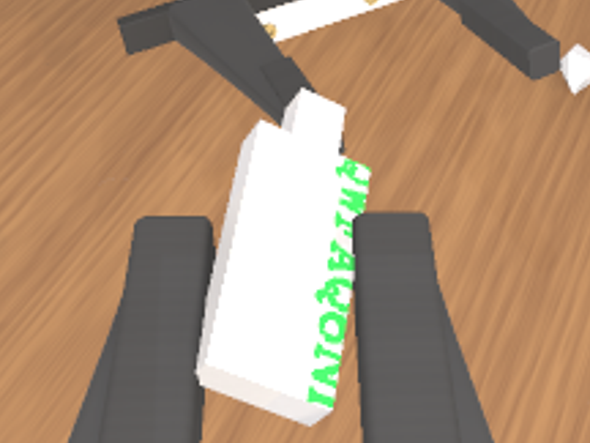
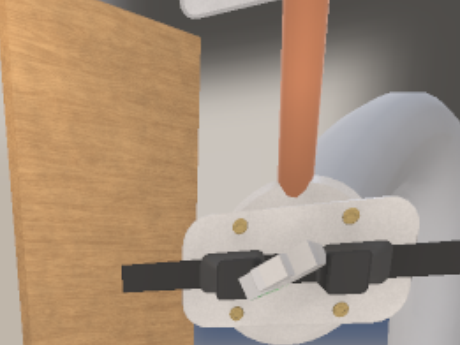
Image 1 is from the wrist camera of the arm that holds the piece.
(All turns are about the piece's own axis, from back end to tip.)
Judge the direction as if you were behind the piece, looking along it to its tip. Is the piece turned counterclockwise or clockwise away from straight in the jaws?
clockwise
